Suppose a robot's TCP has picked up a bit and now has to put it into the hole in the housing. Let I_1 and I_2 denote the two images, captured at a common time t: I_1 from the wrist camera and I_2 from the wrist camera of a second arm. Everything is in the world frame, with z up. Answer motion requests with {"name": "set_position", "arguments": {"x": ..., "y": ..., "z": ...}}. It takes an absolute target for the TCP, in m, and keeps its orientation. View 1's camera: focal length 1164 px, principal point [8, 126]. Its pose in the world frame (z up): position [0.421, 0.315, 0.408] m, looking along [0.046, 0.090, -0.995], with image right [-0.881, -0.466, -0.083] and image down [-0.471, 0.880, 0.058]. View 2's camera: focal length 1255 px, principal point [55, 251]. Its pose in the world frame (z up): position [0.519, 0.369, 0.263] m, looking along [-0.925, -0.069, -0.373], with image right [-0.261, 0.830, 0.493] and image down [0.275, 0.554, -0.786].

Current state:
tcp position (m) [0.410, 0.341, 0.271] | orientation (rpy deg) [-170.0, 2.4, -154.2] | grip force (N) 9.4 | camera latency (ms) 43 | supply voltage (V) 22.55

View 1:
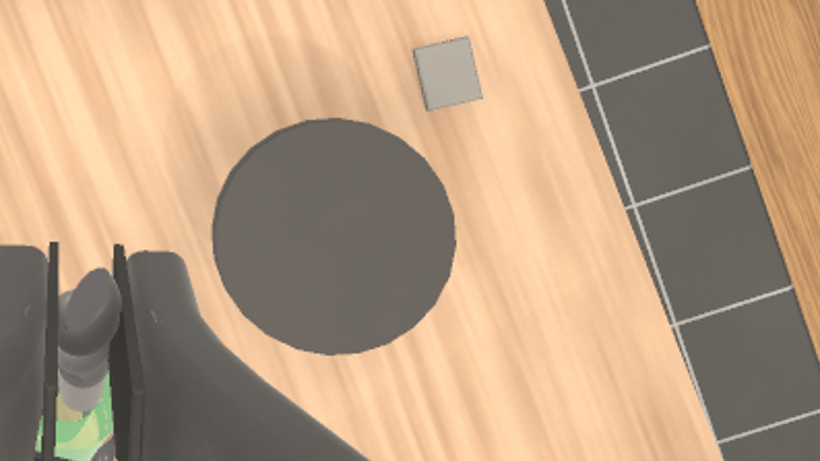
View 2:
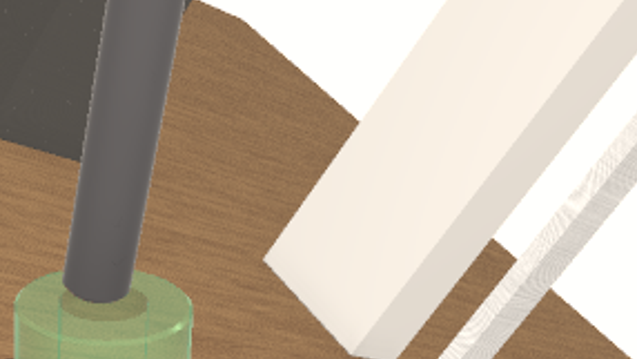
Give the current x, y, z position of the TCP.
[0.410, 0.341, 0.271]

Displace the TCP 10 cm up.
{"name": "set_position", "arguments": {"x": 0.410, "y": 0.341, "z": 0.371}}
